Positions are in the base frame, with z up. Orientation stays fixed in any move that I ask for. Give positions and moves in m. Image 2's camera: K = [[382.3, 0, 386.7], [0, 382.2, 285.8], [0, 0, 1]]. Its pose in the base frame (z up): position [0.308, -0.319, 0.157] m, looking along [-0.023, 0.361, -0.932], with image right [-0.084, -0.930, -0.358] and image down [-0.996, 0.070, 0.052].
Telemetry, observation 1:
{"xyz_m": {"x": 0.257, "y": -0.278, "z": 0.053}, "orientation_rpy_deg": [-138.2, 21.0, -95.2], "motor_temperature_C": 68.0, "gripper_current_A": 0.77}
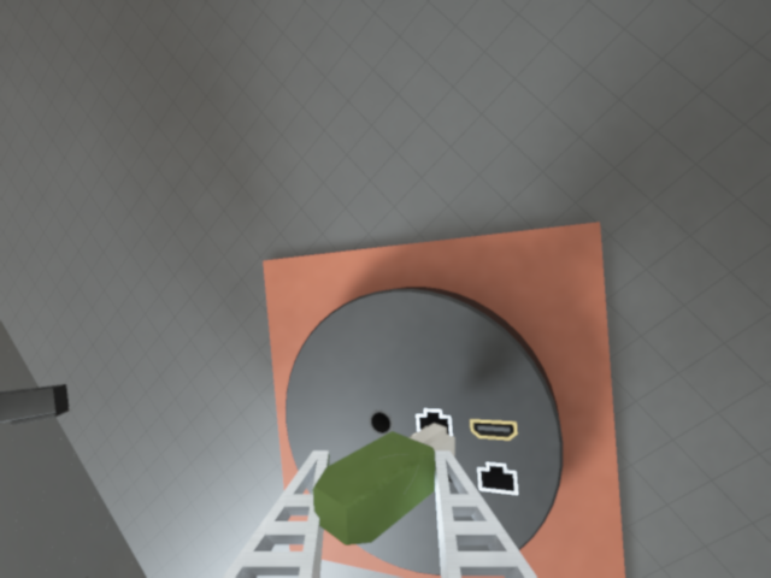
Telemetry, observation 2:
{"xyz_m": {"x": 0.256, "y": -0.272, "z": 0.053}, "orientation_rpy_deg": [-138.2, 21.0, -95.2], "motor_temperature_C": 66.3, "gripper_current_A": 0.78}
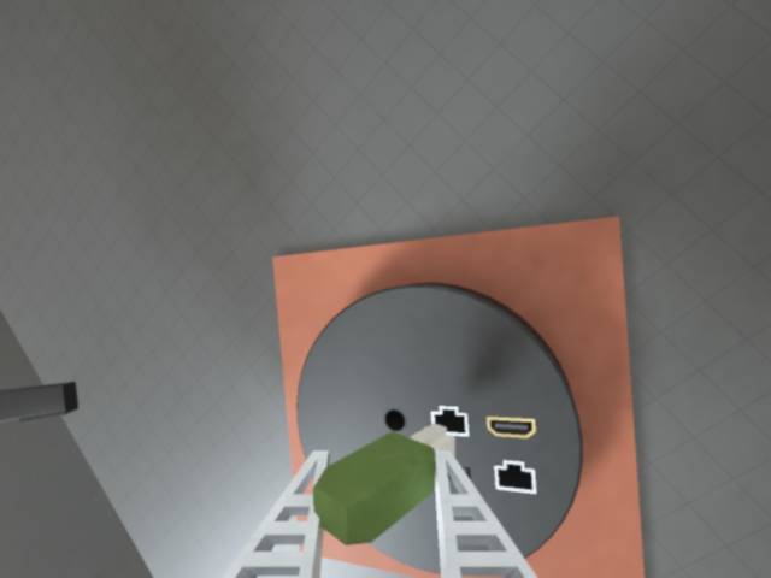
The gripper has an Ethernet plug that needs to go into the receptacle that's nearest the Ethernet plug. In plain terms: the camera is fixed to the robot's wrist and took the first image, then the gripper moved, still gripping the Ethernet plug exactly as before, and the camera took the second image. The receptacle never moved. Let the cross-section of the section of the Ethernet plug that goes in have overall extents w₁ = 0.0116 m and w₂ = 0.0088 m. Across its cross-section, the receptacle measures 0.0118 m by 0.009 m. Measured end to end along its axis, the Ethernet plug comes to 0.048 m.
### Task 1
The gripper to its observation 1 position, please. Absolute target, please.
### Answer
{"x": 0.257, "y": -0.278, "z": 0.053}
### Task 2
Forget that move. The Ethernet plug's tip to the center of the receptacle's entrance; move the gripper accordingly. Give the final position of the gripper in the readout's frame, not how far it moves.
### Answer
{"x": 0.256, "y": -0.272, "z": 0.038}
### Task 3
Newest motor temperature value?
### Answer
66.3 C
